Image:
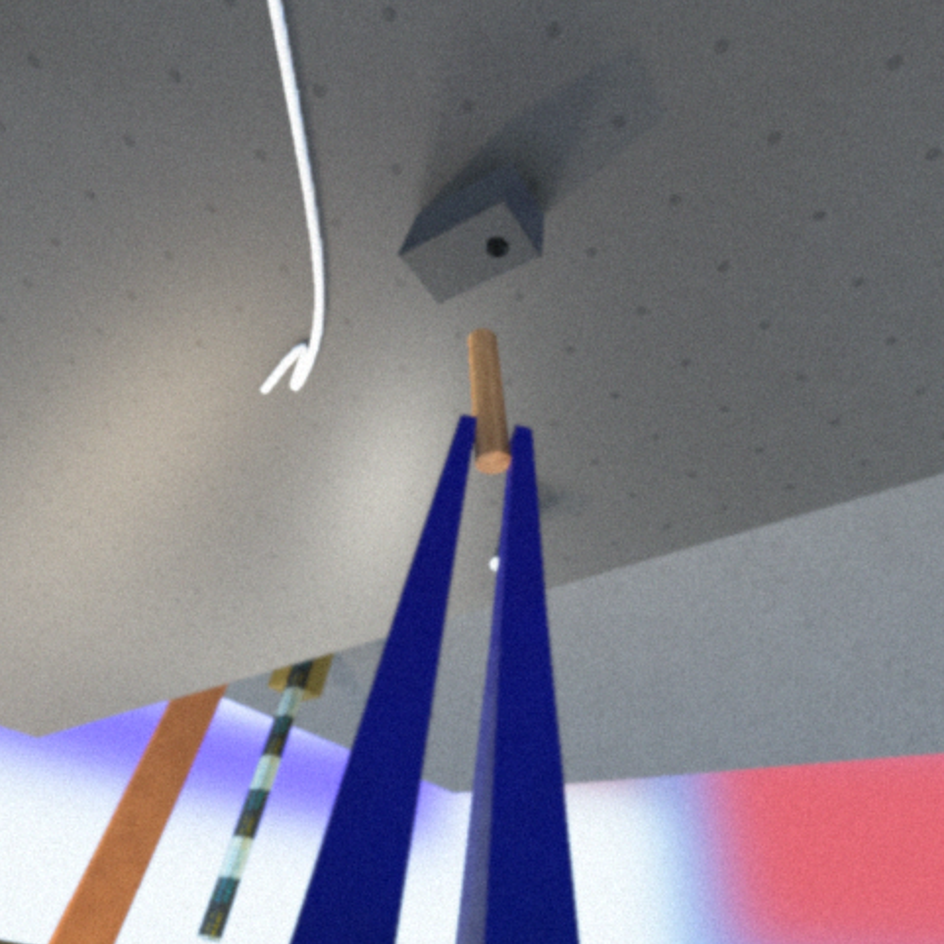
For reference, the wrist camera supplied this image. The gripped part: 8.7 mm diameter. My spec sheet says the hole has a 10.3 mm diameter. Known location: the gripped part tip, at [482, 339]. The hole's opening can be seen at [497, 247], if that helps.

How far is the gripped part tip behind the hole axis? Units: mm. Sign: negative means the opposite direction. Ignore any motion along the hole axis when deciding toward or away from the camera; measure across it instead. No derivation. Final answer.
-7

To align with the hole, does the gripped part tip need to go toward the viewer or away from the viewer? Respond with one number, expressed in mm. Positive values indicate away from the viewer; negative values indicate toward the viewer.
7
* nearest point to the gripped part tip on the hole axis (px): [477, 355]

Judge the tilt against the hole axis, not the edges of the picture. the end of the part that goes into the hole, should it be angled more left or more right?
right

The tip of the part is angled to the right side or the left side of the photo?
It is angled to the left side.
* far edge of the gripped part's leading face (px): [480, 349]
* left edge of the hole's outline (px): [485, 245]
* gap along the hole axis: 66 mm
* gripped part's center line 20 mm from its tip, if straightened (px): [473, 386]
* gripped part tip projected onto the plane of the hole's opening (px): [501, 232]
